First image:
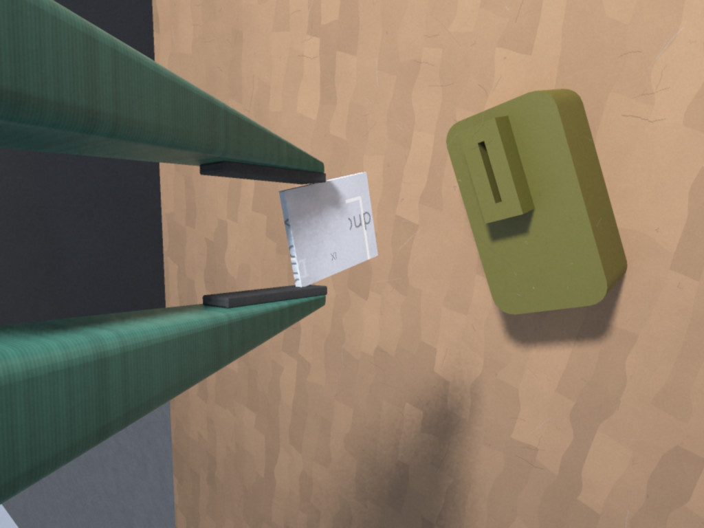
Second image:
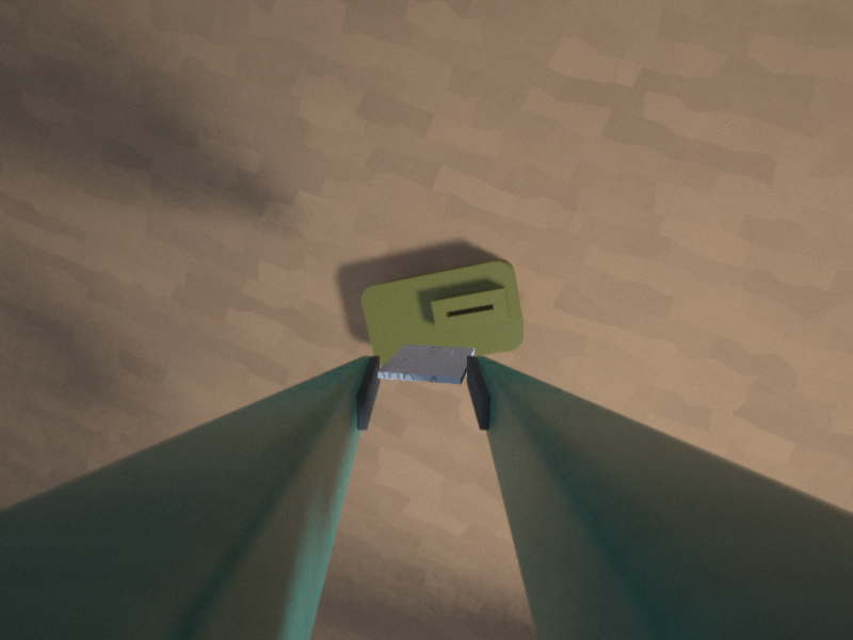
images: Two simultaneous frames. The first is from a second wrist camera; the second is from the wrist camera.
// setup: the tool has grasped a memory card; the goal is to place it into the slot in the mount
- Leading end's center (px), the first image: [369, 214]
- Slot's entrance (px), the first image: [489, 172]
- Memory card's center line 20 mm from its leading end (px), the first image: [323, 229]
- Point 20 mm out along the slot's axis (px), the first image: [465, 180]
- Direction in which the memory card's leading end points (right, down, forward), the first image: [0.63, -0.26, 0.73]
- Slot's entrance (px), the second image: [469, 310]
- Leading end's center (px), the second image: [439, 348]
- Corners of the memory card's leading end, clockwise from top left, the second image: [405, 344], [474, 347], [474, 353], [406, 349]
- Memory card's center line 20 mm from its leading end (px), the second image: [427, 365]
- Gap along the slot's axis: 79 mm
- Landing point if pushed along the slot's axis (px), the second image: [467, 311]
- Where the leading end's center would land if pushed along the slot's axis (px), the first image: [490, 174]
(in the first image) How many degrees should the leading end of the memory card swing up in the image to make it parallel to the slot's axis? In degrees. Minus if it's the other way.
0
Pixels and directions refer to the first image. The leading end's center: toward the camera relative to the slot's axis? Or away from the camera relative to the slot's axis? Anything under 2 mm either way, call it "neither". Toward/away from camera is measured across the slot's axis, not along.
neither
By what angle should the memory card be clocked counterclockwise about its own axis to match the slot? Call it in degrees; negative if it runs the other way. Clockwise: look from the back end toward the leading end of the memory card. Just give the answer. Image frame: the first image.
12
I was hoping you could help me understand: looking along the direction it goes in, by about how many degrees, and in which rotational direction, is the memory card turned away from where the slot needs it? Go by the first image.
12° clockwise
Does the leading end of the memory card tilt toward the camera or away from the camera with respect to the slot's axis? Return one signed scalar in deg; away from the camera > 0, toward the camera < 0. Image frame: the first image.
0
